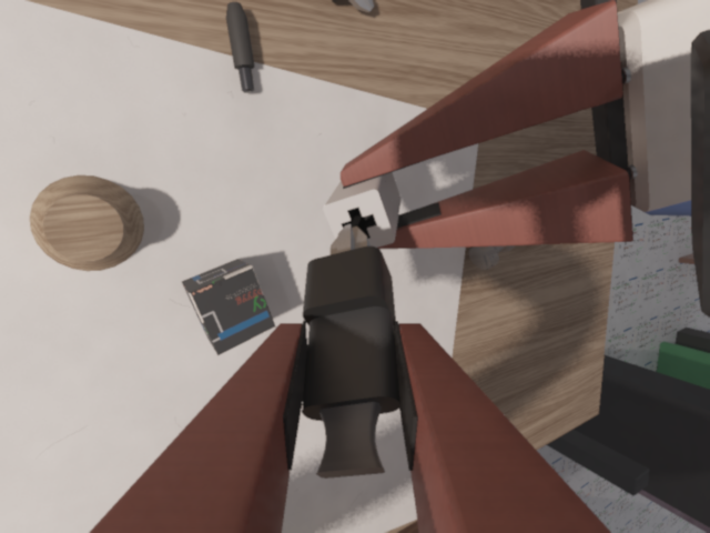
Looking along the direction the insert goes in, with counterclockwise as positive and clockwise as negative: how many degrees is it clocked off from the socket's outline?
-4°
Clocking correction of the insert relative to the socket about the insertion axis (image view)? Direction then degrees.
CCW 4 deg
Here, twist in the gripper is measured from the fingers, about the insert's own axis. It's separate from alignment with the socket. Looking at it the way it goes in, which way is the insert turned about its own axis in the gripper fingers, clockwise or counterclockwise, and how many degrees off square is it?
19° counterclockwise
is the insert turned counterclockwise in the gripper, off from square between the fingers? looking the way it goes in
yes
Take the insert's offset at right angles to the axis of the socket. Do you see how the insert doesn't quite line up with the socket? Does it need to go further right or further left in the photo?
It needs to go further right.
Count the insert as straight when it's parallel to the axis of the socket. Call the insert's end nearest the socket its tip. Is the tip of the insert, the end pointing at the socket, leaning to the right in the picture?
No
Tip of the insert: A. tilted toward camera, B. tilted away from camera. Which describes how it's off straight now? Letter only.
A
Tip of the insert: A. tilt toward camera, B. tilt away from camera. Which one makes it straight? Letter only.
B
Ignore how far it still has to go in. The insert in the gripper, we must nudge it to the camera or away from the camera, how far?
Away from the camera, 2 mm.
